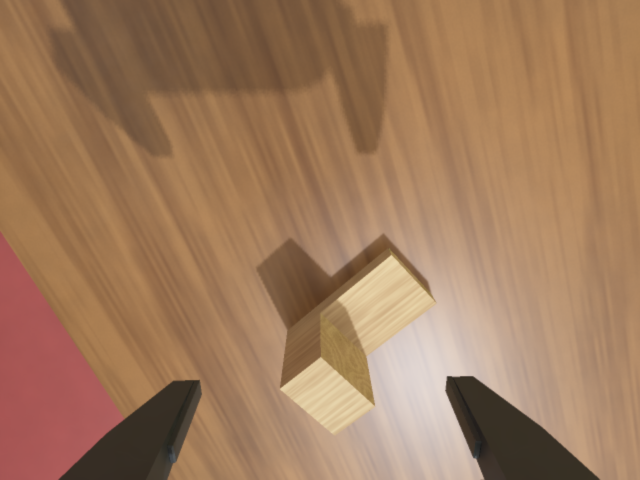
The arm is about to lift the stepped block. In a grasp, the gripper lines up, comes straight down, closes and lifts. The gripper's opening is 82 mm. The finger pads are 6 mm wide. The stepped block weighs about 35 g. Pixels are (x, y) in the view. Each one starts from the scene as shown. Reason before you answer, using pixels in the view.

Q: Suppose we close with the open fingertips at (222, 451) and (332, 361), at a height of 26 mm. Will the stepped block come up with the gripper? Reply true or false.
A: Way in: a finger hits the stepped block at (331, 385).
Answer: false

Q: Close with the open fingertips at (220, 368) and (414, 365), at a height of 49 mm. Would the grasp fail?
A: Way in: clear.
Between the pads: nothing. They close 2 mm short of it.
Answer: Yes.

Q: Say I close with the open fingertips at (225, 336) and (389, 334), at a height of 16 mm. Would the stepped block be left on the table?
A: Way in: clear.
The fingers overlap it by 30 mm from their tips.
They meet a corner or a slope.
That's too steep for friction to hold.
Answer: Yes.
